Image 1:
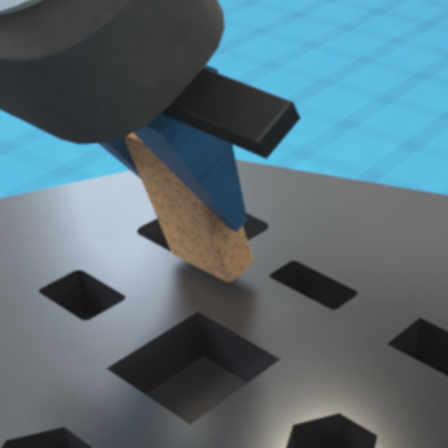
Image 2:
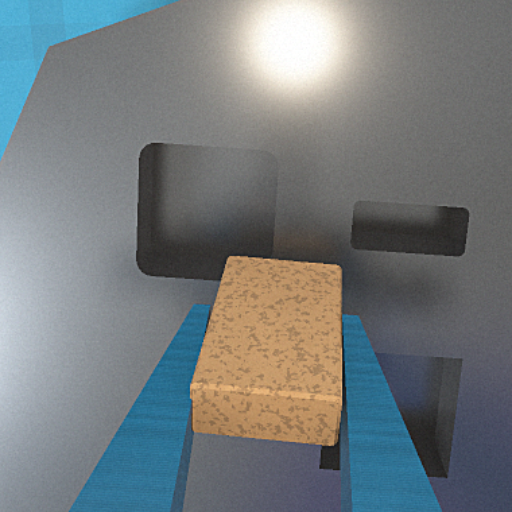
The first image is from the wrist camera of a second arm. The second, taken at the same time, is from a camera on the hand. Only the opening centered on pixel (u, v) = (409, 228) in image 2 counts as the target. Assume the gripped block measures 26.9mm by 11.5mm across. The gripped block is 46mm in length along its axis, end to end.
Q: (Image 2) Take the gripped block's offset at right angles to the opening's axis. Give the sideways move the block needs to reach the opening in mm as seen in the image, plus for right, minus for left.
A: +32 mm

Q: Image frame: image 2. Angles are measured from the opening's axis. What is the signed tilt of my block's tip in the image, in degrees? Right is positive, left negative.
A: 6°

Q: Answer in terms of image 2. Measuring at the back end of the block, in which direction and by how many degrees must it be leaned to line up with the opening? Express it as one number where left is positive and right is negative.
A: -6°

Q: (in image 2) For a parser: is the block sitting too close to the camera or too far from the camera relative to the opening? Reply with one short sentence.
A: It is too far from the camera.

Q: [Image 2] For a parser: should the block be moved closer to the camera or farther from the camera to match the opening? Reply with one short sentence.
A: It should be moved closer to the camera.

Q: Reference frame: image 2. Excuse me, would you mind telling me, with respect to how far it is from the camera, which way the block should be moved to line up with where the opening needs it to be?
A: Nearer the camera

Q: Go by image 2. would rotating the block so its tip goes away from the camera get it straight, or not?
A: yes

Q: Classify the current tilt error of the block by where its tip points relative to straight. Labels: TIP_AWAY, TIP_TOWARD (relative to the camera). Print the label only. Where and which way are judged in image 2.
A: TIP_TOWARD

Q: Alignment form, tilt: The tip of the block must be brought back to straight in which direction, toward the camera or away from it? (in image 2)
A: The tip must be brought back 11° away from the camera.
